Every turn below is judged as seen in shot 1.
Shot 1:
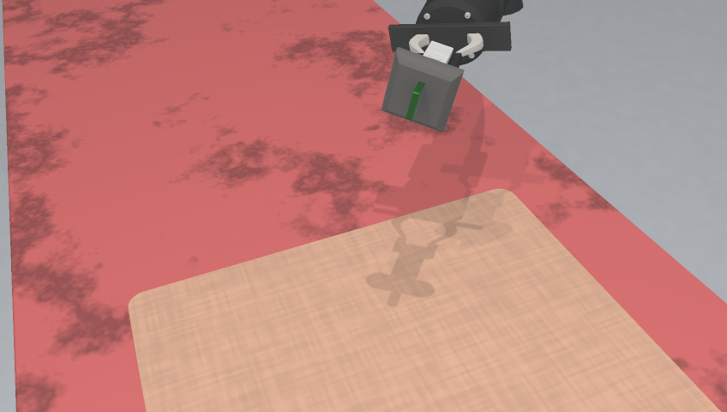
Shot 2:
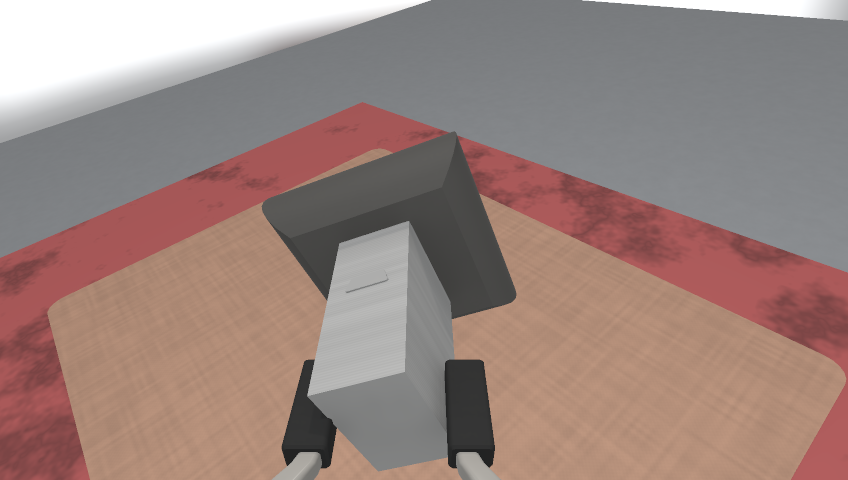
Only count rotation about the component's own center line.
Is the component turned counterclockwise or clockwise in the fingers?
Clockwise
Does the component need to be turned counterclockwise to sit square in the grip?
Yes
